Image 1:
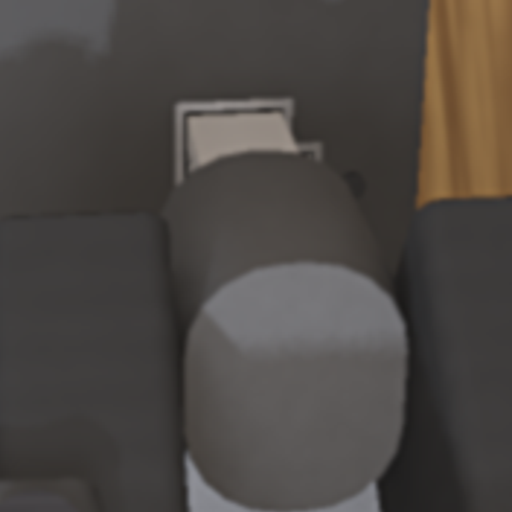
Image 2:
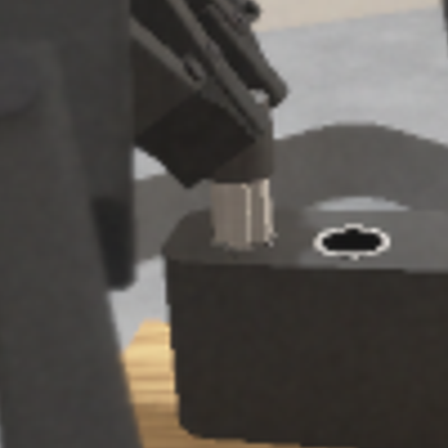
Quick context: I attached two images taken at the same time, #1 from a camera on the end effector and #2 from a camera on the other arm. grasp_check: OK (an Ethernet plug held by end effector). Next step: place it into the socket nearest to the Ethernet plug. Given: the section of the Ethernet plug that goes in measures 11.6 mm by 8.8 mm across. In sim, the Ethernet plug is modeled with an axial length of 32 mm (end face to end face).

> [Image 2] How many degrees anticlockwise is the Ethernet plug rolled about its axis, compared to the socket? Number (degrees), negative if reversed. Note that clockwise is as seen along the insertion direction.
0
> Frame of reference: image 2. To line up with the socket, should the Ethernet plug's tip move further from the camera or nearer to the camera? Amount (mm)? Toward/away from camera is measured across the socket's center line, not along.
0.0 mm
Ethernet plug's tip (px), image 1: (232, 190)
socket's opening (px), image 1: (233, 190)
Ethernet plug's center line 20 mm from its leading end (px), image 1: (266, 302)
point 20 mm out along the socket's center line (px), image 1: (267, 301)
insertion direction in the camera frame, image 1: [-0.01, -0.44, 0.90]
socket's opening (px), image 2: (244, 238)
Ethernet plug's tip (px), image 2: (244, 238)
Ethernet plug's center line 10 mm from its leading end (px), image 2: (240, 195)
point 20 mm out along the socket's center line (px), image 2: (236, 152)
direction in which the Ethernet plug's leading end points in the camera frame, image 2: [0.10, 0.98, 0.15]
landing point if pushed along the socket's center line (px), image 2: (244, 238)
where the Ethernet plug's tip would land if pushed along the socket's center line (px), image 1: (232, 190)
